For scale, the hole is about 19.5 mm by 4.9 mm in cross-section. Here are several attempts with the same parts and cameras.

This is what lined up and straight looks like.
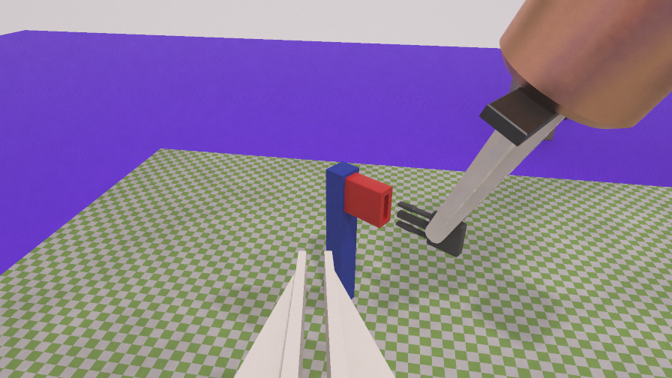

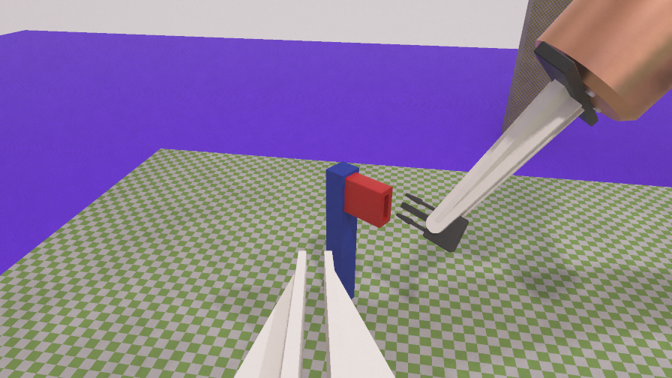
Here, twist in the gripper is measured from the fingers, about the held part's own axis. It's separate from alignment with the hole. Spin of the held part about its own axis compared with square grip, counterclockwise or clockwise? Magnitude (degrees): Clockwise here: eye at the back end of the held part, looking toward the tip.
0.1° counterclockwise
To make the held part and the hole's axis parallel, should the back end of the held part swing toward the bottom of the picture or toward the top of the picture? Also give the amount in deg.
5.9° up
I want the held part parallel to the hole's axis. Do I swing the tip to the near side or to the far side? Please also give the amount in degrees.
1.7° to the near side
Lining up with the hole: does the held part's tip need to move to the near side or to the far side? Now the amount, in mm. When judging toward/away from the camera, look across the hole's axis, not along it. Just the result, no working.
9.2 mm to the near side
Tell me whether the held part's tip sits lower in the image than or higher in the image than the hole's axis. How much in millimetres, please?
6.2 mm higher
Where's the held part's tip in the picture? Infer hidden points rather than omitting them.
[402, 204]

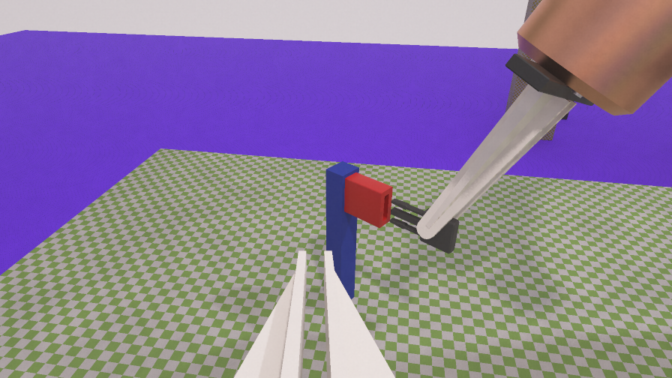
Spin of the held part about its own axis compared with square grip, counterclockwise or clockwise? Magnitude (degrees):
16.5° counterclockwise
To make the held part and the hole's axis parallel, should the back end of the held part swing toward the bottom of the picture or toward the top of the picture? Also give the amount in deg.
0.0°
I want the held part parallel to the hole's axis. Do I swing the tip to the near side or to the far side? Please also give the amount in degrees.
0.2° to the far side
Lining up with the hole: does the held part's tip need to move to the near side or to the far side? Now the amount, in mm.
0.0 mm
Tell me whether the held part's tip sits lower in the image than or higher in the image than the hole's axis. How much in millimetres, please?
0.0 mm
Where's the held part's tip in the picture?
[392, 210]

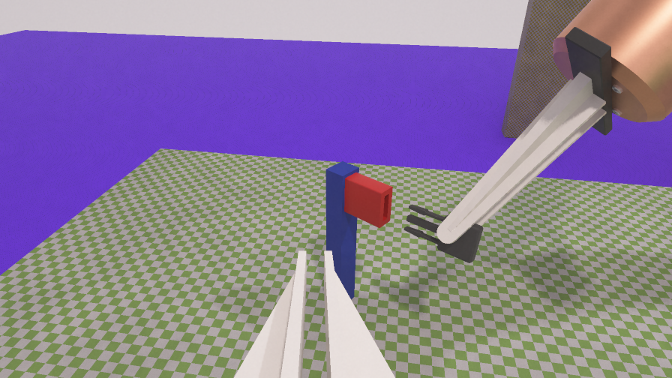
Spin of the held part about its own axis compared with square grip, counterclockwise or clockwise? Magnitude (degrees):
21.3° counterclockwise
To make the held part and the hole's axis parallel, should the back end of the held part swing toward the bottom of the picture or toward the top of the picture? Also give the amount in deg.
1.4° down
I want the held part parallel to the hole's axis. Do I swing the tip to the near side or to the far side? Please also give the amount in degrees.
1.7° to the far side
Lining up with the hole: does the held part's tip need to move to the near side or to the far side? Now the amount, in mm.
6.5 mm to the far side
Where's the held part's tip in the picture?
[407, 217]

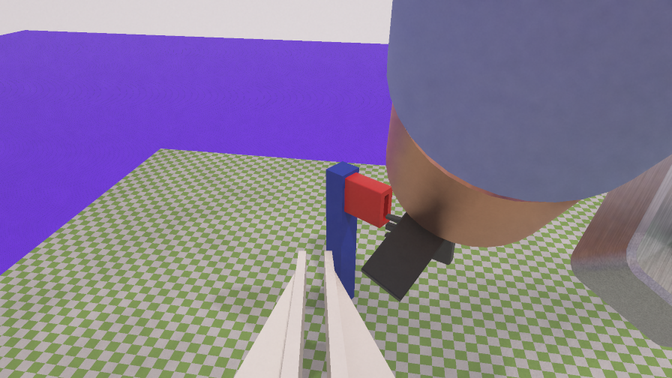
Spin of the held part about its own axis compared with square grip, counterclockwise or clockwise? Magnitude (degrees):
29.3° clockwise
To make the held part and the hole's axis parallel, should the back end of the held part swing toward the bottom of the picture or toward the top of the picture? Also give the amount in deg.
4.8° down
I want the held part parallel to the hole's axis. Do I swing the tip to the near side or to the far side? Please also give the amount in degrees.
6.0° to the far side
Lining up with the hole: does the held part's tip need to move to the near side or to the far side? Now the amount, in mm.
1.2 mm to the far side
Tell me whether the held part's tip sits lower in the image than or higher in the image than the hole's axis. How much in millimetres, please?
10.4 mm lower
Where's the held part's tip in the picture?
[386, 225]

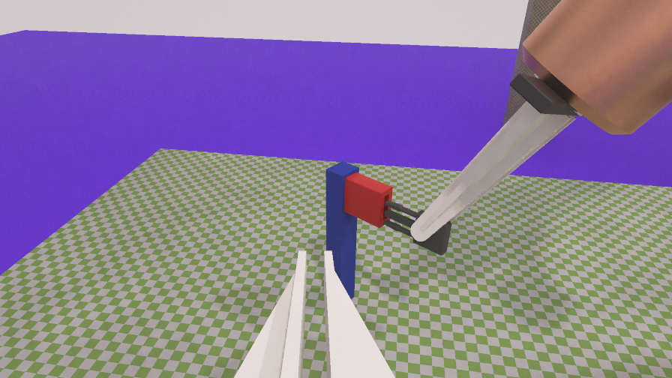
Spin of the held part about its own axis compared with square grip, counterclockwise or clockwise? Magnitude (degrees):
13.6° counterclockwise
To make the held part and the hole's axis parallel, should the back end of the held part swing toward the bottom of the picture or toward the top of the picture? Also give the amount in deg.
0.0°
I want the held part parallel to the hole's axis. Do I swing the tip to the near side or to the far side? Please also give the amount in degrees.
0.0°
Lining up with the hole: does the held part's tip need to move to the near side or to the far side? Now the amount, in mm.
0.9 mm to the near side
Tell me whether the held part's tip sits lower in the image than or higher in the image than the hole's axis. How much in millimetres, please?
2.8 mm lower
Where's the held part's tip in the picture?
[385, 212]

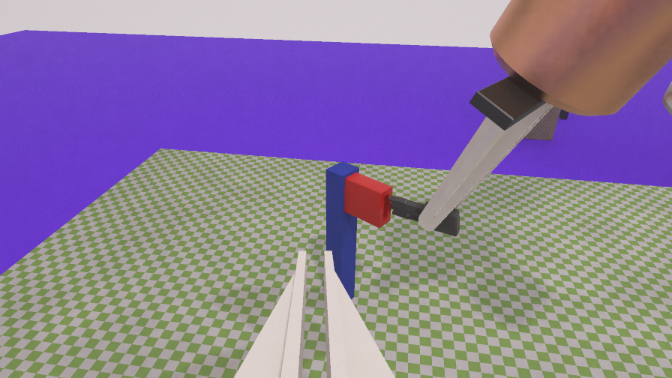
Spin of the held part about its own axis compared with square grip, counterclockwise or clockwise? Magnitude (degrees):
25.1° counterclockwise
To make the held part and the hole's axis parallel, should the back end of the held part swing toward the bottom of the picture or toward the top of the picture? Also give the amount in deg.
6.8° down
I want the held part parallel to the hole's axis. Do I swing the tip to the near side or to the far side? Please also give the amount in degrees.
7.5° to the far side
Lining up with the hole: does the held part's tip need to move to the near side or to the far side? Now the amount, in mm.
4.0 mm to the near side
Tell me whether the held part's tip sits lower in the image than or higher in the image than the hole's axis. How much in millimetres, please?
3.3 mm higher
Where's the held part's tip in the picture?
[391, 204]
